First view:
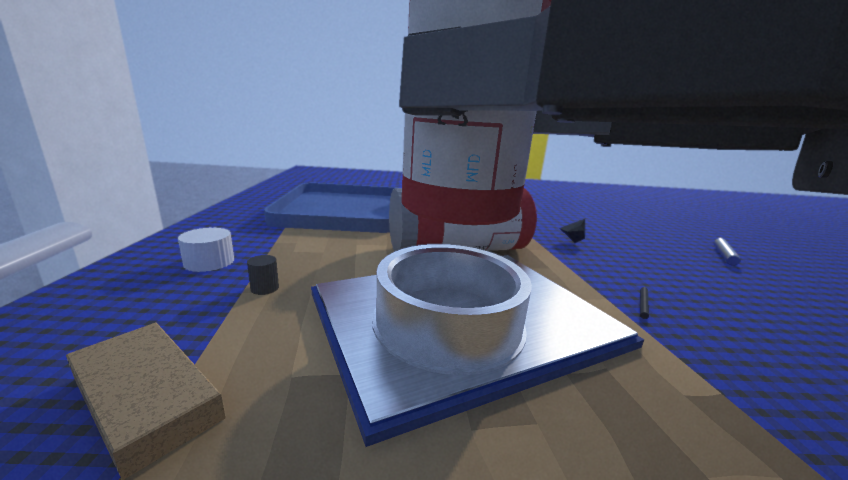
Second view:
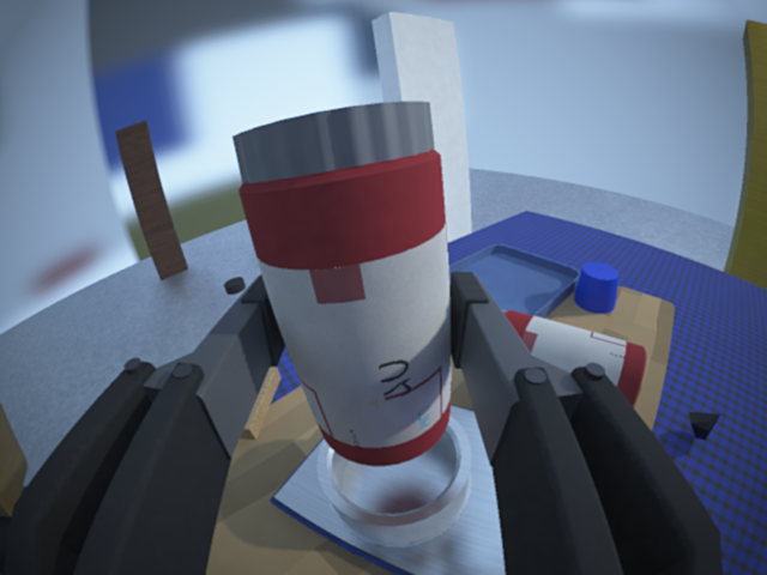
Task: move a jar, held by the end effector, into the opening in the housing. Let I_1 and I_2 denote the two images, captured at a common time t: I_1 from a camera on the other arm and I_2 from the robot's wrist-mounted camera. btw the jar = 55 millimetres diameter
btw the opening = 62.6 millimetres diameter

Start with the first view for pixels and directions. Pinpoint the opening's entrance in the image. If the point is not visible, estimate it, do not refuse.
[453, 272]
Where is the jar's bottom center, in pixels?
[459, 208]
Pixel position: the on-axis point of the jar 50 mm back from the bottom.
[471, 93]
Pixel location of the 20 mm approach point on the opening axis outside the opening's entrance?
[457, 235]
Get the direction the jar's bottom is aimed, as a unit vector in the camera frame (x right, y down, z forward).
[-0.06, 0.93, 0.36]
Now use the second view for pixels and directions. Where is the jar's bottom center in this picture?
[384, 413]
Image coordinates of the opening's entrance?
[392, 455]
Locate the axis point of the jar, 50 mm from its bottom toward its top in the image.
[365, 315]
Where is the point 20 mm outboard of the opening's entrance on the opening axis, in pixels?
[388, 432]
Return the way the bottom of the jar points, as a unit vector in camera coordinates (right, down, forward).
[0.13, 0.87, 0.48]
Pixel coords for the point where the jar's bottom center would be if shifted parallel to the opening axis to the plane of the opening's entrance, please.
[393, 454]
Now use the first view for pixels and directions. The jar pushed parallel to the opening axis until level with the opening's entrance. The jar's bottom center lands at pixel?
[452, 272]
